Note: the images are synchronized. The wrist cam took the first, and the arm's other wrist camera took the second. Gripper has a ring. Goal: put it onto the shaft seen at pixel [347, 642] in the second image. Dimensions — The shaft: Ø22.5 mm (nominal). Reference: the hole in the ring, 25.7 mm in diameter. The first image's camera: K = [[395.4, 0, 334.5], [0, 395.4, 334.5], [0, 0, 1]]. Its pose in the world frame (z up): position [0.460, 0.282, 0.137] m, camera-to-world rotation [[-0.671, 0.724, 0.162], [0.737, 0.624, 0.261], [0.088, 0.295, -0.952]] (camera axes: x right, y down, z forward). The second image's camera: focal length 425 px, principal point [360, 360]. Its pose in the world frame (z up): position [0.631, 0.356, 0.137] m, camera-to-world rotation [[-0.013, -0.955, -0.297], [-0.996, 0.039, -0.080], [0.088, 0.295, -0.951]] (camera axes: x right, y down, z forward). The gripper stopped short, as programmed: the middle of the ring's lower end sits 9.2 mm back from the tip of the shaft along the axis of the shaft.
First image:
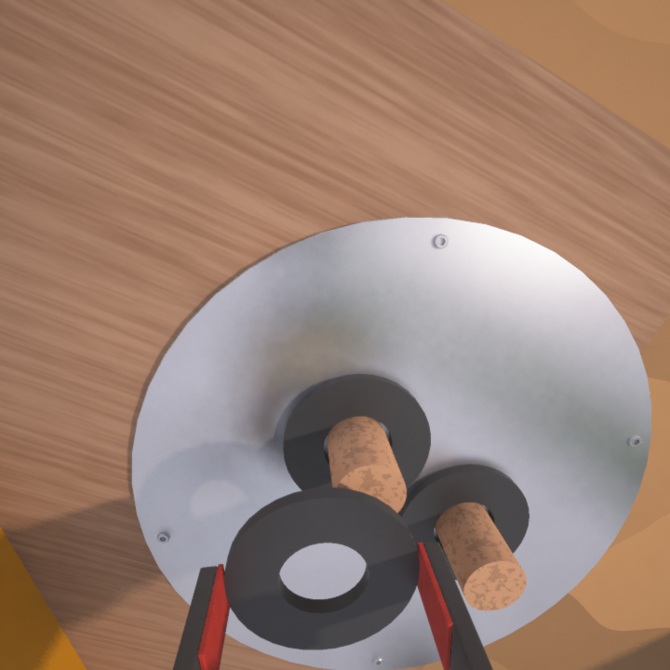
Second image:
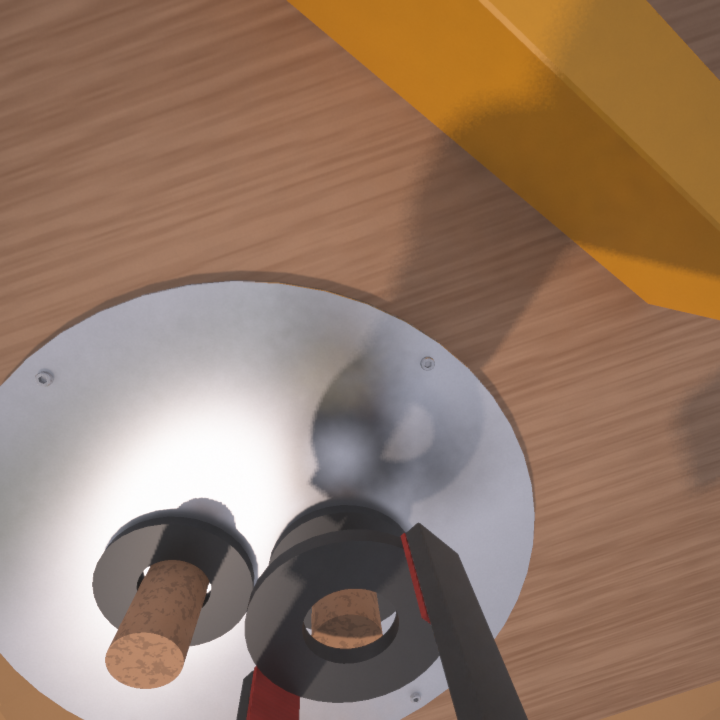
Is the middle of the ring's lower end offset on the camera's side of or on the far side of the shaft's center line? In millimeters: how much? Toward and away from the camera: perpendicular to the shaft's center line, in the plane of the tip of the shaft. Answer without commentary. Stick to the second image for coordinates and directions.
22 mm to the camera's side
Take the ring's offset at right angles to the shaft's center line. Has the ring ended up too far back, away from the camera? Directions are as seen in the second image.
No
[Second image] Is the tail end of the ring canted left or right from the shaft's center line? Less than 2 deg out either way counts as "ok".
ok
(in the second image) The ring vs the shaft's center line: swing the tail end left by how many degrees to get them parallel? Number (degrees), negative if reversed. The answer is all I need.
0
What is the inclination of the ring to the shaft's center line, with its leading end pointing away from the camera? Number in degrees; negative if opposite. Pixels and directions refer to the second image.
0
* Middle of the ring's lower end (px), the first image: [323, 566]
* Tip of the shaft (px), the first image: [370, 496]
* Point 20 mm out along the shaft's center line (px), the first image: [384, 549]
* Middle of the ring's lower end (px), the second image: [350, 613]
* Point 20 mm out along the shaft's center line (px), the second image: [351, 712]
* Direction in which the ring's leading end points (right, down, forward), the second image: [-0.09, -0.29, 0.95]
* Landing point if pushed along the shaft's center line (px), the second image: [348, 586]
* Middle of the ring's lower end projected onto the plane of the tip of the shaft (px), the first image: [321, 541]
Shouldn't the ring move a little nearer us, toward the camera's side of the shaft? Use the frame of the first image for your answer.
Yes
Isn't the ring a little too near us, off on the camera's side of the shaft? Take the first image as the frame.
No
